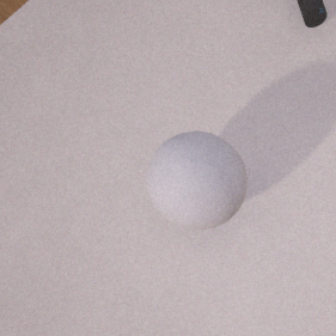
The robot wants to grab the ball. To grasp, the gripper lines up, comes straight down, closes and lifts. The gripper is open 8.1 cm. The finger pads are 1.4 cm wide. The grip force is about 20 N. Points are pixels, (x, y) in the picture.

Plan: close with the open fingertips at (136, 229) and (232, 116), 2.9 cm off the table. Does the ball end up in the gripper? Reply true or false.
true
